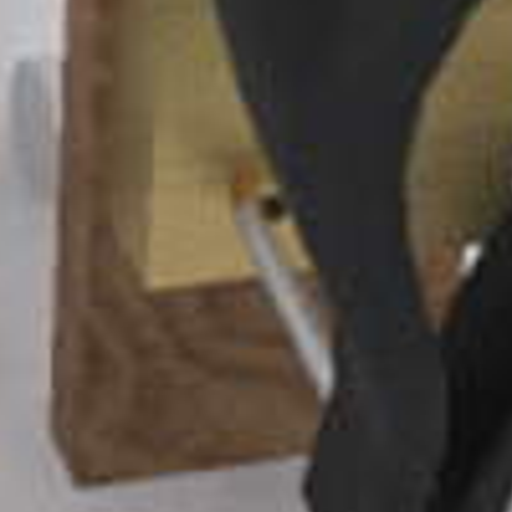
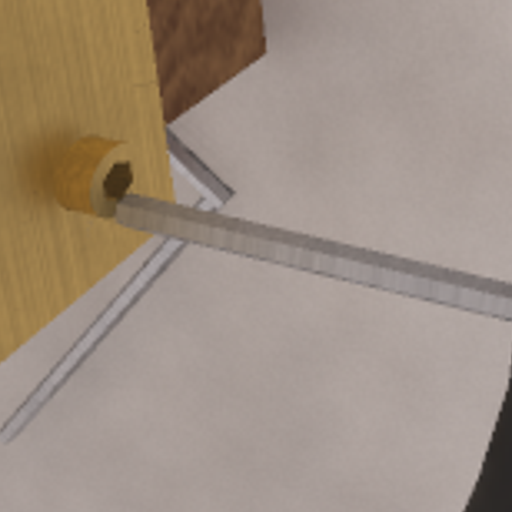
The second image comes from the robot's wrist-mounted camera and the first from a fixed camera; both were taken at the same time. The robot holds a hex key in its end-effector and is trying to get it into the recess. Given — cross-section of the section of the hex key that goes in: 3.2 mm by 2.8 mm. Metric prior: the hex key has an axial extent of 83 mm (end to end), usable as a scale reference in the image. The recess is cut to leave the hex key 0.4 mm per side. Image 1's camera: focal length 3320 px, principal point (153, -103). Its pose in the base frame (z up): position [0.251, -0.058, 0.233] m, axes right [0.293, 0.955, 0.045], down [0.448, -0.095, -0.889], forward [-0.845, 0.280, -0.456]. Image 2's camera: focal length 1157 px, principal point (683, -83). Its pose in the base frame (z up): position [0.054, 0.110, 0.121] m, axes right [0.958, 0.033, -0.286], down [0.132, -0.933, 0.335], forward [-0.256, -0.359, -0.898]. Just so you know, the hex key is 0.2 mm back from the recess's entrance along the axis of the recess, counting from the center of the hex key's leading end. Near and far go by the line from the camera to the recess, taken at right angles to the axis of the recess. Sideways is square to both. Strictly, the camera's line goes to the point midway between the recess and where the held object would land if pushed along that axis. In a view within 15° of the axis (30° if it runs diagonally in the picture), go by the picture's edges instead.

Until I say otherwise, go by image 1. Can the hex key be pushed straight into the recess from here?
No. Tilt the hex key's rear end 3° right, pivoting on its tip. Turn it 22° counterclockwise, as seen from its rear end. Shift the hex key 3 mm right and 2 mm away from the camera. Then push it straight in.

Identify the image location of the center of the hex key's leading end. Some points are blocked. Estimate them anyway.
(246, 213)

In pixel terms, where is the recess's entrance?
(273, 209)

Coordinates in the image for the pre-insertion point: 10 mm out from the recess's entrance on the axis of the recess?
(305, 261)

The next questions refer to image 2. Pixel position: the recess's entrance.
(118, 180)

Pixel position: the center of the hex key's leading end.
(124, 208)

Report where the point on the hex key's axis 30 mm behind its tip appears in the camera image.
(416, 279)

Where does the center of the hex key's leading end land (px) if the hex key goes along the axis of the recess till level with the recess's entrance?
(122, 208)

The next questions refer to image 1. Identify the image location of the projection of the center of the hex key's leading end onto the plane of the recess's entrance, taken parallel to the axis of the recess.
(245, 211)
